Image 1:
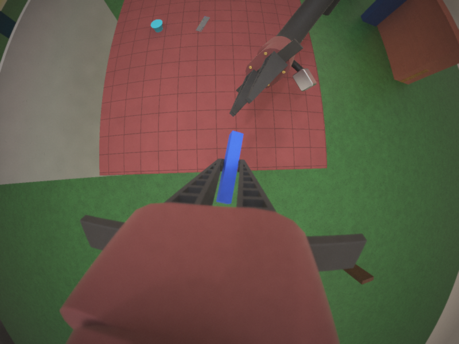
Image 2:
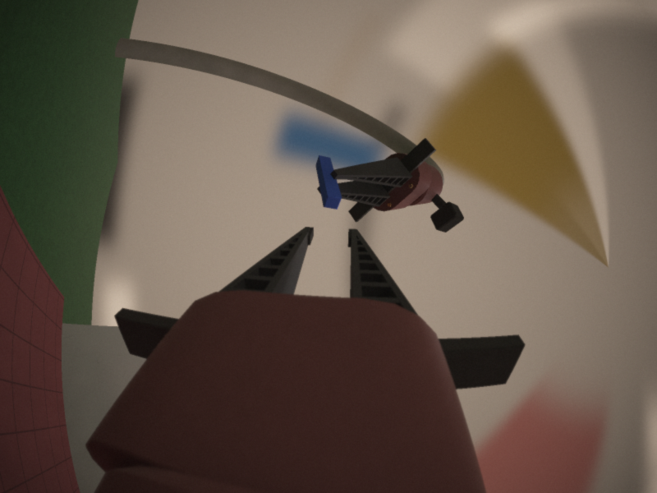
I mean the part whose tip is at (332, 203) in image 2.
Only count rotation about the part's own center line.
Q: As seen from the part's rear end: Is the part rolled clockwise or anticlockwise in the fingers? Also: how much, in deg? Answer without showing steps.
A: clockwise, 19 deg
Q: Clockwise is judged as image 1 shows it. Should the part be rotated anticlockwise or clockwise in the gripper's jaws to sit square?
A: anticlockwise
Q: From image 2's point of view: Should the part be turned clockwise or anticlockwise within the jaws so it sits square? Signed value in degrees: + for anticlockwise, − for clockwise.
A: -19
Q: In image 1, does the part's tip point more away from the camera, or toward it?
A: away
